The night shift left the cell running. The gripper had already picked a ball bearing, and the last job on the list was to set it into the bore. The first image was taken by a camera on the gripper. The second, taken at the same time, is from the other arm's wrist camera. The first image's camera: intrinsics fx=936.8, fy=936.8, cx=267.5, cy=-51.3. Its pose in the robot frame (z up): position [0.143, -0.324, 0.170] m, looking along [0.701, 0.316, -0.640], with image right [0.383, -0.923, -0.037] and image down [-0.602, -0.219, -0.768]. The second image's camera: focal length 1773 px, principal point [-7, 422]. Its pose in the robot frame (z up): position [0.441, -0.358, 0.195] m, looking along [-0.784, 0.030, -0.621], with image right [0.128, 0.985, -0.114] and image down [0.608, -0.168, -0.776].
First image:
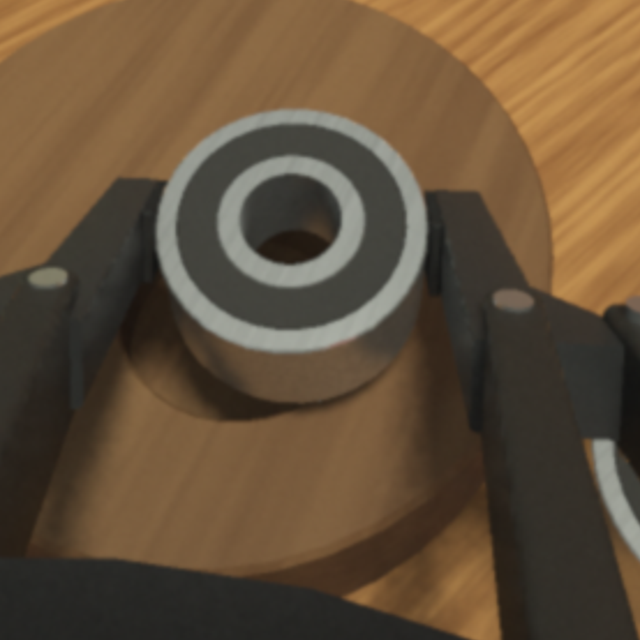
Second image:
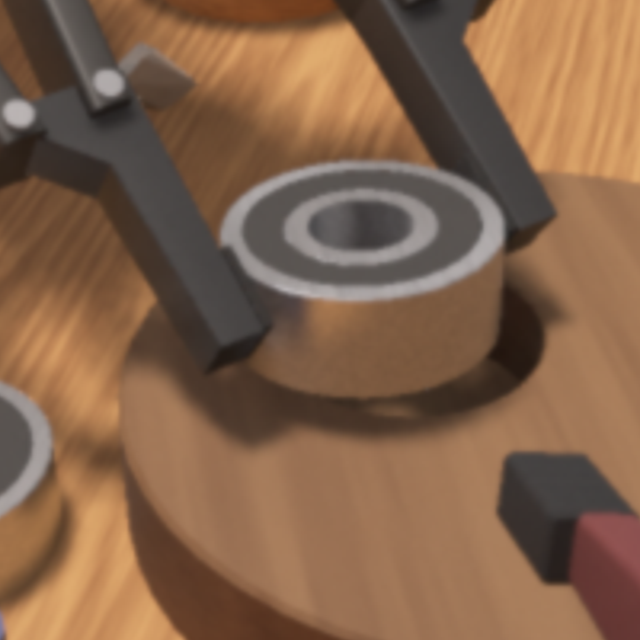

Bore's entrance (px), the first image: [240, 292]
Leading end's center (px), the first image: [295, 272]
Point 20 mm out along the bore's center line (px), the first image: [233, 224]
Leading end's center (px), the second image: [360, 320]
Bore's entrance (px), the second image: [407, 331]
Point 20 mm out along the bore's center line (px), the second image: [411, 226]
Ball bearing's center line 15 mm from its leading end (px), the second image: [360, 237]
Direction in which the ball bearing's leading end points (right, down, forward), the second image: [0.12, 0.81, 0.57]
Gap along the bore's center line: 6.3 mm
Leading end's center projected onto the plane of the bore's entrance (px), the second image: [359, 352]
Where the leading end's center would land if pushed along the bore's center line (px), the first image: [295, 292]
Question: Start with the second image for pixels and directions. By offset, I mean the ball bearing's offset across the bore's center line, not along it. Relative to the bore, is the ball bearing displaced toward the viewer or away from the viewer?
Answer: Toward the viewer
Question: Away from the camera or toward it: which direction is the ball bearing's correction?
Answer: Away from the camera.
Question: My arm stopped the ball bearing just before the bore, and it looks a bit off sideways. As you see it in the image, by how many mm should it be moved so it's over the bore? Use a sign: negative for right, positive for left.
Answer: -7.3 mm
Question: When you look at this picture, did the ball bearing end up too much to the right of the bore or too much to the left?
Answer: left
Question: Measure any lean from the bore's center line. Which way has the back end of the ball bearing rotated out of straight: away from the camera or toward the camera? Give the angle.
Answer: Away from the camera, 3°
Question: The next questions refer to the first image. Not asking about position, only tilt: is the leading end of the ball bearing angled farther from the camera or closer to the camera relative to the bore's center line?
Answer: Farther
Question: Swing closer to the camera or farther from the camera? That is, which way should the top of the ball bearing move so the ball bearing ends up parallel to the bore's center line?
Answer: Farther
